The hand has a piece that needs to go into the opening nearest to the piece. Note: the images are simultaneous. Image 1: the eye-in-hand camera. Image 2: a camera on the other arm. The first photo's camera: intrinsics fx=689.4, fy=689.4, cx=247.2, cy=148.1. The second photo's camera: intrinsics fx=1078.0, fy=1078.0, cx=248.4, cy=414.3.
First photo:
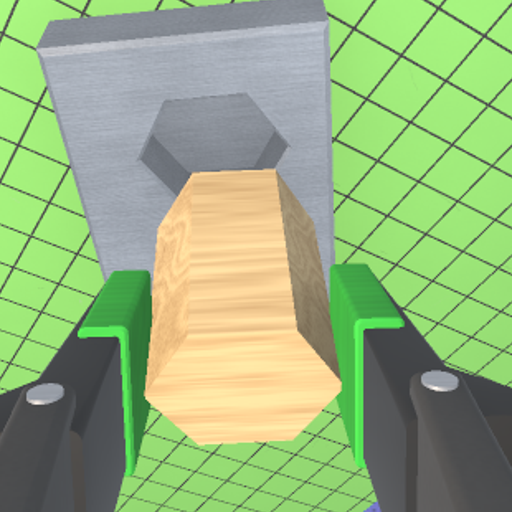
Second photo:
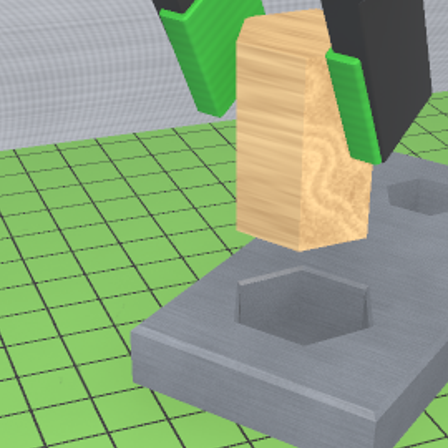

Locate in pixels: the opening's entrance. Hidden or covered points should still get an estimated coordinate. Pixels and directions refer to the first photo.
(213, 155)
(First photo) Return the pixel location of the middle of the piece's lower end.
(236, 225)
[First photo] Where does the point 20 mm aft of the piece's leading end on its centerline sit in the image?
(239, 284)
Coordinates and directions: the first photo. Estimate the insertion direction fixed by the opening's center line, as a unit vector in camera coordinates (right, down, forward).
[-0.03, -0.57, 0.82]
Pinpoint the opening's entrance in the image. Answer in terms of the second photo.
(303, 303)
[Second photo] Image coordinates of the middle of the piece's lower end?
(303, 217)
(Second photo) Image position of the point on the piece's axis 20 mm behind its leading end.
(306, 144)
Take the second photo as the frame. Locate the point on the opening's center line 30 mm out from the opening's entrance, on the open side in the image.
(309, 199)
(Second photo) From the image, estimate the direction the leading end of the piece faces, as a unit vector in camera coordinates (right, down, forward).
[-0.01, 0.81, 0.59]
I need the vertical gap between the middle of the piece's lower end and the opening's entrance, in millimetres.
21
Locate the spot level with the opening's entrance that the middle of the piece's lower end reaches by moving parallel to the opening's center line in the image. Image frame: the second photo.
(299, 287)
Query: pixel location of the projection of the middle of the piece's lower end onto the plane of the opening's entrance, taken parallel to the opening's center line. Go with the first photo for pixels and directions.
(234, 173)
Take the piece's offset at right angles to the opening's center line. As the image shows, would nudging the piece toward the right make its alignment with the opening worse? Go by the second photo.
No
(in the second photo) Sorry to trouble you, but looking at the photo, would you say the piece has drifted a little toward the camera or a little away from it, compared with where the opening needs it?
away
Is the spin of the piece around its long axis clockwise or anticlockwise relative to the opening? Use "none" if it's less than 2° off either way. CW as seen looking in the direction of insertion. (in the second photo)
Clockwise
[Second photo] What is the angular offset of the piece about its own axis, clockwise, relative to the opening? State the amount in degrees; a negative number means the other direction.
4
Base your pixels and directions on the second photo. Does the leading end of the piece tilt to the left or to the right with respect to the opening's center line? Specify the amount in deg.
1° right
